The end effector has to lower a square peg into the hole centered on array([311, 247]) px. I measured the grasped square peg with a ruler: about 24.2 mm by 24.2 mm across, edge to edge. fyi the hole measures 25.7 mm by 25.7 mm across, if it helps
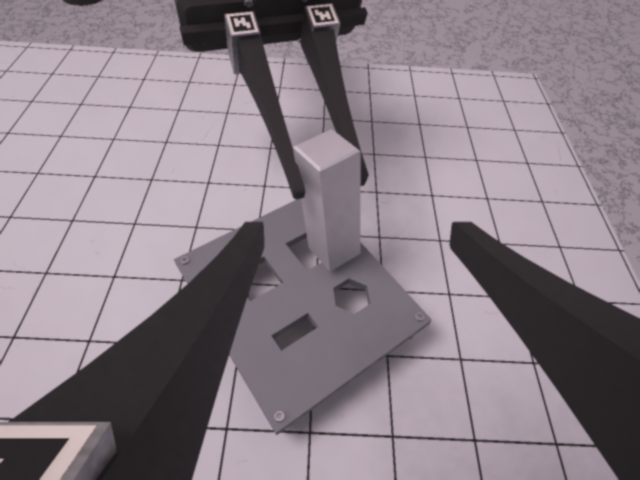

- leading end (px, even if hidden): [334, 251]
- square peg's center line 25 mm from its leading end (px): [332, 226]
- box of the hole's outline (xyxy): [285, 226, 338, 270]
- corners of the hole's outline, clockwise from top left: [285, 243], [316, 226], [338, 252], [306, 270]
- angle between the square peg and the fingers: 68 degrees
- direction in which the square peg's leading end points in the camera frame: [0.08, 0.65, 0.76]
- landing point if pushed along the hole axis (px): [334, 254]
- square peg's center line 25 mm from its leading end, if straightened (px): [337, 228]
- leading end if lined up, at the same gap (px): [312, 244]
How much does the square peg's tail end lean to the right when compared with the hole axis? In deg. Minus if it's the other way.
-7
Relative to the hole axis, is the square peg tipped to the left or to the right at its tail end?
left
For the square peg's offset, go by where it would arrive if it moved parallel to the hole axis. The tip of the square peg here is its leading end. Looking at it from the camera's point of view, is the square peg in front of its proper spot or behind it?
front
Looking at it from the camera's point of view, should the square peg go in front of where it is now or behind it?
behind
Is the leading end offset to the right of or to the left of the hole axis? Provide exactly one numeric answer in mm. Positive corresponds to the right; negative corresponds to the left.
15.1
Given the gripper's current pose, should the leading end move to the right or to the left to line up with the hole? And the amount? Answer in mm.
15.1 mm left
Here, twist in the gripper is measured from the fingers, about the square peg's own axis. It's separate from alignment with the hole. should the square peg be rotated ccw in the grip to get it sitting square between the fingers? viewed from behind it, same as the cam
no
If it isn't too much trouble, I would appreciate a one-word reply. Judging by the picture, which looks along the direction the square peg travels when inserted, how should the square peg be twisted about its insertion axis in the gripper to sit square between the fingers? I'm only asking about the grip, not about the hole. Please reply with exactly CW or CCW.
CW
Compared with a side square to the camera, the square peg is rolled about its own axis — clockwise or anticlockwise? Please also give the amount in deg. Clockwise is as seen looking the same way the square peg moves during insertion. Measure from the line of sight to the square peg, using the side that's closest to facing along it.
32 degrees anticlockwise
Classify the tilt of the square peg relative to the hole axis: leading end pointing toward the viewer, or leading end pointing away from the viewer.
toward
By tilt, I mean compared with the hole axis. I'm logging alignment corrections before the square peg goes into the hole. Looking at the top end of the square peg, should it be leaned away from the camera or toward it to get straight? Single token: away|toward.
toward
